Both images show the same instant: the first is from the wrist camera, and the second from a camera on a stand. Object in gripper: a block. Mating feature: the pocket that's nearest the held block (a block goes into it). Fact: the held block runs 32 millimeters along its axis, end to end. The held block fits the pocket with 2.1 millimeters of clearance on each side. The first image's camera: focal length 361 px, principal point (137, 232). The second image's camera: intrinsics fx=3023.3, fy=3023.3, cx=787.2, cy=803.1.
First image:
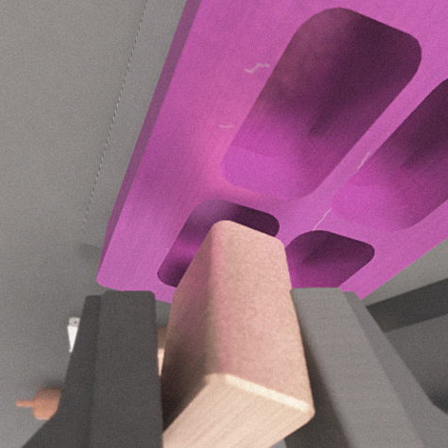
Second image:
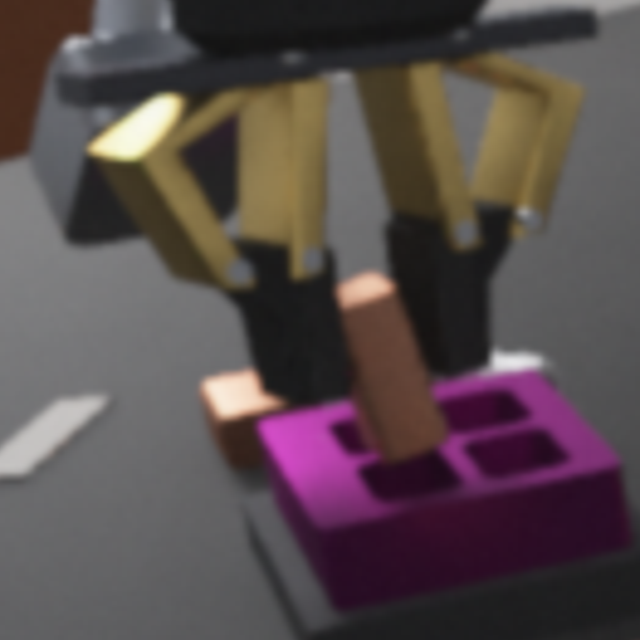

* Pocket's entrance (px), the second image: (408, 475)
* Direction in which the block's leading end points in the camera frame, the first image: [0.20, -0.60, 0.77]
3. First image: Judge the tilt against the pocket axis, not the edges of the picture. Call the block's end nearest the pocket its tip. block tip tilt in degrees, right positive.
5
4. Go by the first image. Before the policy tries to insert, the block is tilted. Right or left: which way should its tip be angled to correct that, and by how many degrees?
Left, 5 degrees
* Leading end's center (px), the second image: (408, 444)
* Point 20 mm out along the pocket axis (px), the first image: (220, 337)
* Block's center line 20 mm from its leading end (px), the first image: (222, 356)
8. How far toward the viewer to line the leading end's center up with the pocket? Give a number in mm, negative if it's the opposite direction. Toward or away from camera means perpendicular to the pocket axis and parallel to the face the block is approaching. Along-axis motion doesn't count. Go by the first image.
-0.7
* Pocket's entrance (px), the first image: (212, 253)
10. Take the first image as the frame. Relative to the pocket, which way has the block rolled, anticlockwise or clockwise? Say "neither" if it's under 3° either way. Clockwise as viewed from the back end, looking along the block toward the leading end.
neither
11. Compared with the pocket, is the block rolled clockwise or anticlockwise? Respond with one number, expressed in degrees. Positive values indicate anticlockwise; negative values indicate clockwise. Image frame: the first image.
+1
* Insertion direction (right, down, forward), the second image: [0.12, 0.90, 0.42]
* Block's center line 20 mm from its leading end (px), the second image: (374, 350)
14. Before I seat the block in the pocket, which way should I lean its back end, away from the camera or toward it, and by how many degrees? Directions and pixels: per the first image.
Away from the camera, by 9 degrees.
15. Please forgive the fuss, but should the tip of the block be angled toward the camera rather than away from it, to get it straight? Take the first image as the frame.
Yes
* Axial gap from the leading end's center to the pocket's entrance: 5.9 mm
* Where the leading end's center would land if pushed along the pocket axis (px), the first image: (221, 251)
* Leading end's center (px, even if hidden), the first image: (223, 272)
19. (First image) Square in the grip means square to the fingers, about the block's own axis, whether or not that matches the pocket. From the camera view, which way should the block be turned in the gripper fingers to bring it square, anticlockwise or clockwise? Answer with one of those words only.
anticlockwise
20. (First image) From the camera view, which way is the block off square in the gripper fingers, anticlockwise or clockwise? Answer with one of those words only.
clockwise
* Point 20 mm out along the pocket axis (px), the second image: (391, 380)
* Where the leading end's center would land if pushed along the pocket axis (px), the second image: (413, 471)
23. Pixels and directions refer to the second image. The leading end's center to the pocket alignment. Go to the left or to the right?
Left
